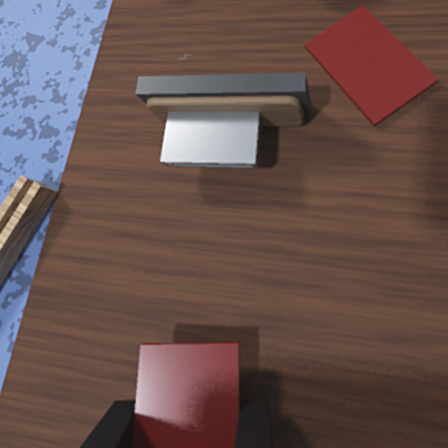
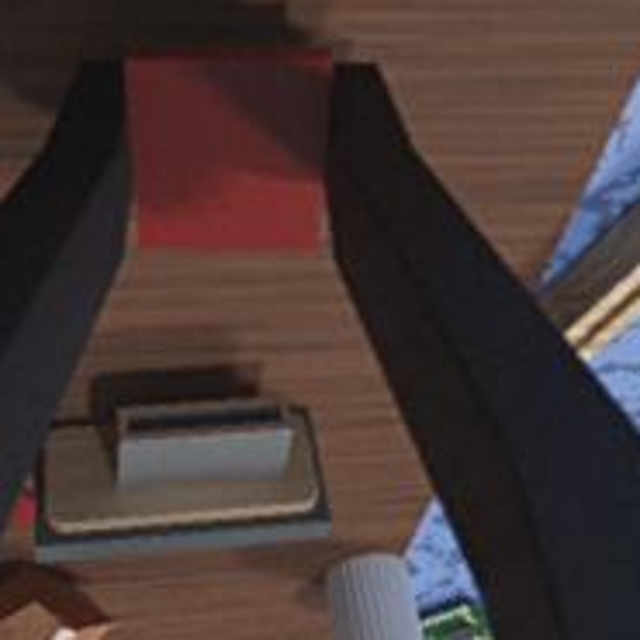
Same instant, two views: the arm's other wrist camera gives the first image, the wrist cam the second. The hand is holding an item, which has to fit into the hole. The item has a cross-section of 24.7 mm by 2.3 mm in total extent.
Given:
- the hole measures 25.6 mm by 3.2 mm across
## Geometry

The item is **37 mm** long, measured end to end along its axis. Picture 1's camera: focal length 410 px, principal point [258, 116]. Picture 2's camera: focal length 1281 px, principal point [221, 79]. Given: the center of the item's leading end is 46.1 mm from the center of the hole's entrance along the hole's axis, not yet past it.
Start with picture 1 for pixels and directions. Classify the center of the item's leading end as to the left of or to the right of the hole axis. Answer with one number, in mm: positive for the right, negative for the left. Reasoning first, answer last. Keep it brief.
Leading end at [190, 342], hole at [209, 165]
Gap along the axis ≈ 46.1 mm
Pushed straight in, it lands at [211, 165]
Its miss has a component of 1.4 px to the right
Scale that way ≈ 3.42 px/mm
Offset = 1.4 / 3.42 = 0.4 mm
So: 0.4
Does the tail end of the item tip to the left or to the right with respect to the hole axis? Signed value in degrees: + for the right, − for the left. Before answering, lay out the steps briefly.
Leading end at [190, 342]
20 mm back along its center line: [186, 439]
If it were straight, that would be at [179, 439]
The difference has a component of 7.4 px to the right
At about 4.3 px/mm, that's 7.4 / 4.3 = 1.7 mm
Its tail end leans asin(1.7 / 20) = 5° that way, so its leading end points to the left
So: 5
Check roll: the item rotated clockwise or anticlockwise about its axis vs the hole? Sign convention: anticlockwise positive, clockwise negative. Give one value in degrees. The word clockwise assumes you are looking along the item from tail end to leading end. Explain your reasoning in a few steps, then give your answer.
Across its leading end, its midline runs from [142, 343] to [239, 342]
Matched to the hole, that would run from [144, 342] to [237, 343]
So it's rolled about 8° clockwise
So: -8
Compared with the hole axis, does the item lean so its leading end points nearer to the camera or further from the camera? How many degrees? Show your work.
If it were straight, the item would be seen about 98° from end-on
It's seen about 96° from end-on
Its tail end leans 98 - 96 = 2° nearer to the camera, so its leading end points further from the camera
So: Further, 2 deg
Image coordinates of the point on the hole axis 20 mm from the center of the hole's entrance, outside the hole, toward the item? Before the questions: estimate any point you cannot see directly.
[201, 235]
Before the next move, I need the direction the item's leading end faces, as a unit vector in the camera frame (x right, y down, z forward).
[-0.02, -0.92, 0.38]
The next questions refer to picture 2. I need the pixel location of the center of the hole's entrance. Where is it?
[205, 418]
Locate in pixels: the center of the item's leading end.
[228, 244]
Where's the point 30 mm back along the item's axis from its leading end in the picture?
[228, 94]
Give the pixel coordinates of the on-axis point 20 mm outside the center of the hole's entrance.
[215, 350]
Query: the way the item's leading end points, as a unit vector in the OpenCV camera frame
[0.00, 0.71, 0.71]
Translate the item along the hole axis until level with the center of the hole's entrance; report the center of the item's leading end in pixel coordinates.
[203, 417]
